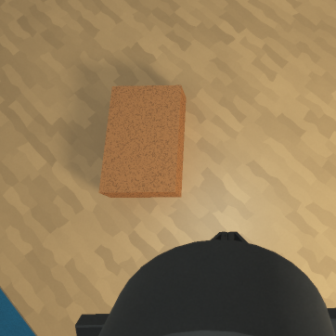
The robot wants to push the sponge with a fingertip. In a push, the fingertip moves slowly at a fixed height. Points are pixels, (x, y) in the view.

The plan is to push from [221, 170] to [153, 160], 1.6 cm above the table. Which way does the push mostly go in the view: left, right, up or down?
left

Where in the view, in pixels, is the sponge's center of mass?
[146, 140]

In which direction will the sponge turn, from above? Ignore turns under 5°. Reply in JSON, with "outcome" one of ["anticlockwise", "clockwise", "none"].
{"outcome": "clockwise"}
